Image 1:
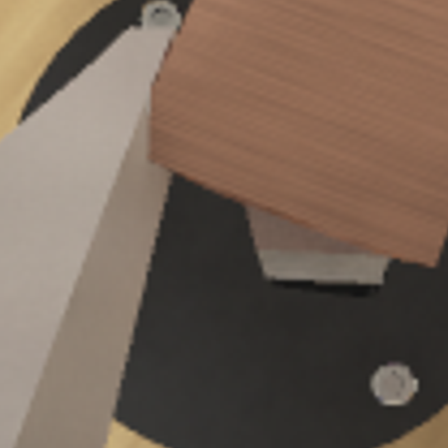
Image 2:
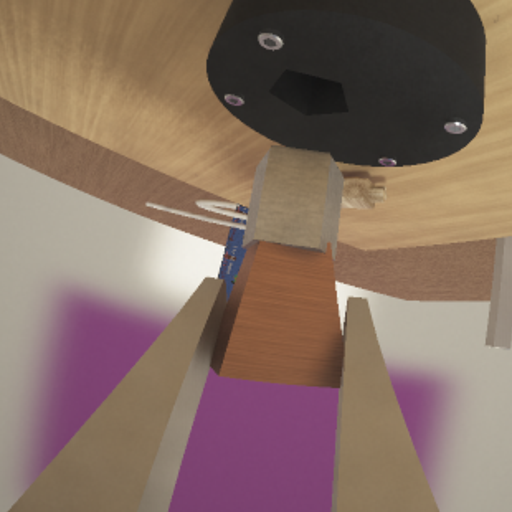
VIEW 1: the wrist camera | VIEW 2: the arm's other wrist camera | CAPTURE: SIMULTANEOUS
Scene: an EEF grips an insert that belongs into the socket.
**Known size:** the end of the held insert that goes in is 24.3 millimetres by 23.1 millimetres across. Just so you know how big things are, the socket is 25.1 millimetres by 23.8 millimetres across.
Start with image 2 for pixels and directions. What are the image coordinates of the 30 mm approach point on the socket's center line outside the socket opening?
[284, 191]
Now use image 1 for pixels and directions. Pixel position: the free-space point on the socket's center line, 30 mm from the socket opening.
[353, 181]
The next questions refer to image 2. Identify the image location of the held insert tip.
[300, 163]
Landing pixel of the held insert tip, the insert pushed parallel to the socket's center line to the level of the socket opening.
[319, 93]
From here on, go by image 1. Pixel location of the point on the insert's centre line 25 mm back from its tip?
[327, 163]
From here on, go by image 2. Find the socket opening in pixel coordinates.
[309, 95]
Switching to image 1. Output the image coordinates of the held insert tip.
[326, 207]
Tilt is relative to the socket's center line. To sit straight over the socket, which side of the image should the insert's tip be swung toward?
Left
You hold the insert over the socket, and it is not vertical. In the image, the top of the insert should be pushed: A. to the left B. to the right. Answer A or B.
B
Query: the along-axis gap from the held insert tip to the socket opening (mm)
22.2
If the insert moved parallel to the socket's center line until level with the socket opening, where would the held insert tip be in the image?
[314, 237]
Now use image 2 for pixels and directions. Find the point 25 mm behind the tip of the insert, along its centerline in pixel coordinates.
[287, 256]
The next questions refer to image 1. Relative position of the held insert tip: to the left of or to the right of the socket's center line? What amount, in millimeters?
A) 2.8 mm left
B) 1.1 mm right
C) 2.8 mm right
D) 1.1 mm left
A
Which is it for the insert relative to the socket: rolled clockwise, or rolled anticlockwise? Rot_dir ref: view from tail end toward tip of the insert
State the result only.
anticlockwise
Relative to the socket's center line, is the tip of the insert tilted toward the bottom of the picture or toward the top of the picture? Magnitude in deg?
0°
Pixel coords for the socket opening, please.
[332, 225]
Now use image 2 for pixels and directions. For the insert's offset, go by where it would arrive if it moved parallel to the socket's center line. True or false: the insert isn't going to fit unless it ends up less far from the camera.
False
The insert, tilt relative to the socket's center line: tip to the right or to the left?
left
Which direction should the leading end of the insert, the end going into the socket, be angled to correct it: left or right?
right
